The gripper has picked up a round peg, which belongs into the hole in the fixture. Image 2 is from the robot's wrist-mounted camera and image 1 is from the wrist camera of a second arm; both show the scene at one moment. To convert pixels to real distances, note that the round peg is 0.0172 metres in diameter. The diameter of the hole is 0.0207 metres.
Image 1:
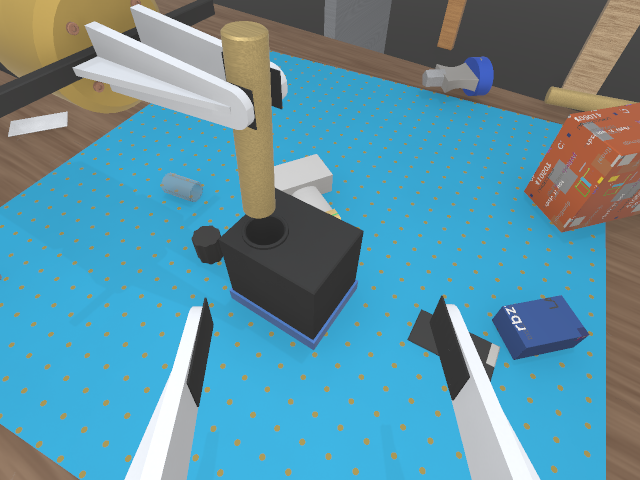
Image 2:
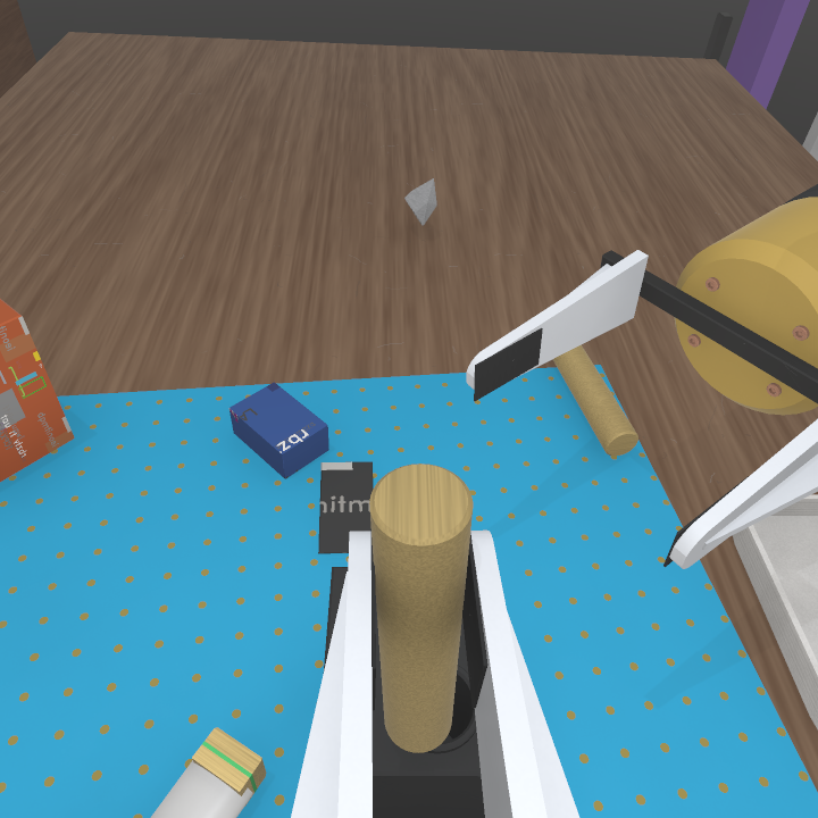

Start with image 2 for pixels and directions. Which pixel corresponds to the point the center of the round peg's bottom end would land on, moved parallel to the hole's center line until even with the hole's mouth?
(416, 729)

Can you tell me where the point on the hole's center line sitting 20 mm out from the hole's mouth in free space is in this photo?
(441, 668)

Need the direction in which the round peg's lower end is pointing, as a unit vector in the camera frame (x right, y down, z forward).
[0.00, 0.72, 0.69]

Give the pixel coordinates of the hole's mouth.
(435, 701)

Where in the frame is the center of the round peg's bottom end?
(418, 718)

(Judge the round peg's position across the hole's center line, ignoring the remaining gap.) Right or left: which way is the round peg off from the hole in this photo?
It's off to the left.

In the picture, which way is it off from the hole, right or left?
left

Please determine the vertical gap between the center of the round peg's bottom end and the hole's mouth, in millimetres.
7 mm

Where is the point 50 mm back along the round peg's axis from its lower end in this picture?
(419, 619)

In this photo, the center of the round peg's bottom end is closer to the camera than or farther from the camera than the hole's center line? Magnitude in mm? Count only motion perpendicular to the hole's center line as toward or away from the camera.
Closer, 8 mm

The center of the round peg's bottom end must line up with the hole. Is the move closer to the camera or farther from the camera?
Farther

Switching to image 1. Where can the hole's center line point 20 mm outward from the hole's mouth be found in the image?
(261, 202)

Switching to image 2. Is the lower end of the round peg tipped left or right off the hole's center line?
Right

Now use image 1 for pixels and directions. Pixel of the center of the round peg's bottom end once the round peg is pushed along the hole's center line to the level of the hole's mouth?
(260, 217)

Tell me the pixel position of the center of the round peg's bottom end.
(259, 208)

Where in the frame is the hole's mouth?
(265, 229)

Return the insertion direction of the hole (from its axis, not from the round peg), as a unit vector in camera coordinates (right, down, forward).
[-0.02, 0.64, 0.77]
